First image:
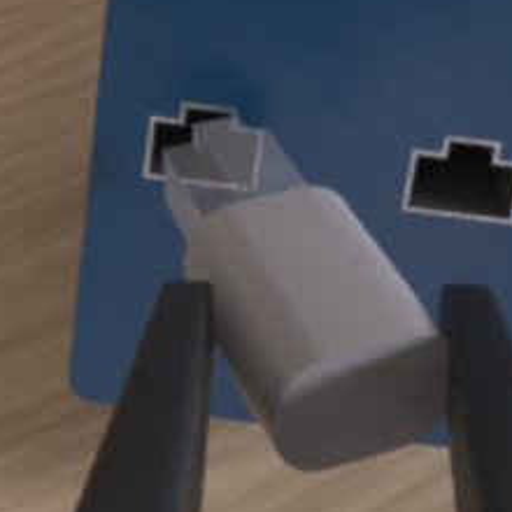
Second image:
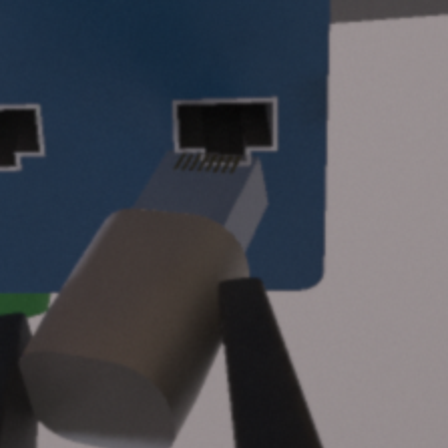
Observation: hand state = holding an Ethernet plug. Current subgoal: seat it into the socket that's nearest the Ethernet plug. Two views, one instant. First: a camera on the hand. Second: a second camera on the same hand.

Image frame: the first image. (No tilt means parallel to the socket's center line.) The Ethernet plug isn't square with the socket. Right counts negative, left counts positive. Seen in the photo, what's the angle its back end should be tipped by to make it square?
21°

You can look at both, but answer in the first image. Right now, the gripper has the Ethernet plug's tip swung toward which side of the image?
Left

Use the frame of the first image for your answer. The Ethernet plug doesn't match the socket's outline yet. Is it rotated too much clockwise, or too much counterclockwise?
It's rotated too much counterclockwise.

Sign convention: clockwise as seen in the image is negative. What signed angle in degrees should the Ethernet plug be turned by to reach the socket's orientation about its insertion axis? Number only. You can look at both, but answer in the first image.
-9

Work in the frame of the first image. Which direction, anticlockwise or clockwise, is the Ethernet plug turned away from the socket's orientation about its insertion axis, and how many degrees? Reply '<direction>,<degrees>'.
anticlockwise,9

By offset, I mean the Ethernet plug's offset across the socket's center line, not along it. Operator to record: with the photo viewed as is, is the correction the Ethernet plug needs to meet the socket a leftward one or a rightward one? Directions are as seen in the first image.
Leftward

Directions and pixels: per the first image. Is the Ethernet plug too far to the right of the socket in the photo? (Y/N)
Y

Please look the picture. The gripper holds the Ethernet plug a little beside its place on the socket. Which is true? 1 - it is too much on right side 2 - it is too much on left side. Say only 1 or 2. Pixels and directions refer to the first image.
1

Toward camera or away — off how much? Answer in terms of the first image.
2.7 mm toward the camera.
